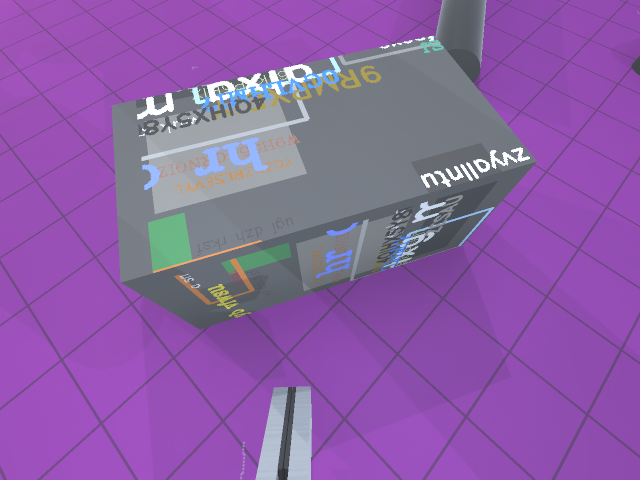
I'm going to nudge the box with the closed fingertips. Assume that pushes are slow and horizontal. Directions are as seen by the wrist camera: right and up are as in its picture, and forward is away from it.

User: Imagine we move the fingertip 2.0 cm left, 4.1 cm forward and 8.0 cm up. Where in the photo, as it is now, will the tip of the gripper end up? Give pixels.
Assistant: (257, 188)

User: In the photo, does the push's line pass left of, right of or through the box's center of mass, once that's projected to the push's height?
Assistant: Left of it

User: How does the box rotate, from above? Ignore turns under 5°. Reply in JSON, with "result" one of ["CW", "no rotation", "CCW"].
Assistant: {"result": "CW"}
